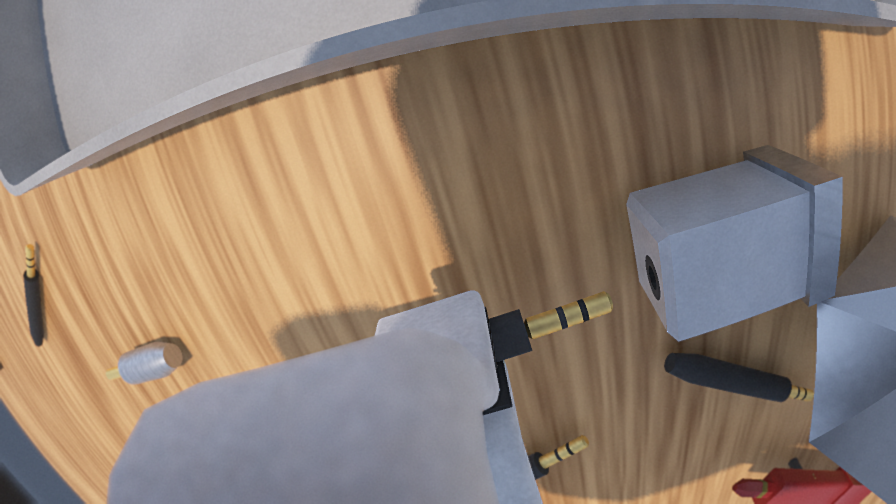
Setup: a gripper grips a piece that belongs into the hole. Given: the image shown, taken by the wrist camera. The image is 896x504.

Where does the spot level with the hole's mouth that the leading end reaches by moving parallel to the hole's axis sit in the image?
(658, 286)
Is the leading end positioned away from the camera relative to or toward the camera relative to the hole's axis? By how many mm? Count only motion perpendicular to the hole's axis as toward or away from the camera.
toward, 3 mm
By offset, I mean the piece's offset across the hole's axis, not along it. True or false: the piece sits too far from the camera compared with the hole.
False
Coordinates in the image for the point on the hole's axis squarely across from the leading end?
(606, 290)
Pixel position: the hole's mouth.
(652, 277)
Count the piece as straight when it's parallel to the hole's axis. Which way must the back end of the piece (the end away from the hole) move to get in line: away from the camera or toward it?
Away from the camera
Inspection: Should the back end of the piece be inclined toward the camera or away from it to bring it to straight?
The back end should be inclined 6° away from the camera.
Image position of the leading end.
(610, 300)
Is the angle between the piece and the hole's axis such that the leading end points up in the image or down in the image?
up
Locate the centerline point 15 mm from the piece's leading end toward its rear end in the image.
(519, 331)
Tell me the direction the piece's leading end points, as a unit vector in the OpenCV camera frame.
[0.94, -0.32, -0.10]
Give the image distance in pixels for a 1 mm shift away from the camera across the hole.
1.3
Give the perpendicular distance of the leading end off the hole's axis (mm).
3 mm
